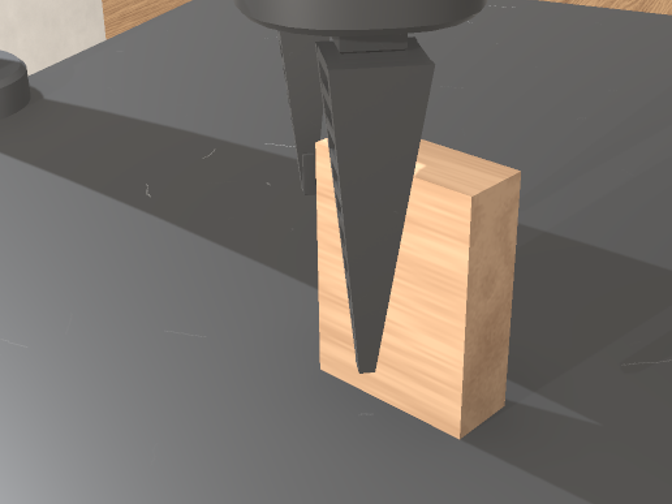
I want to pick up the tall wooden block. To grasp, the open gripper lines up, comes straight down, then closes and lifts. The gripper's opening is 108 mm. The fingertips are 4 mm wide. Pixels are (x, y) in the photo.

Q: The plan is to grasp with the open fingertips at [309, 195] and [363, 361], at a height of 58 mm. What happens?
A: It slips out as the fingers close.
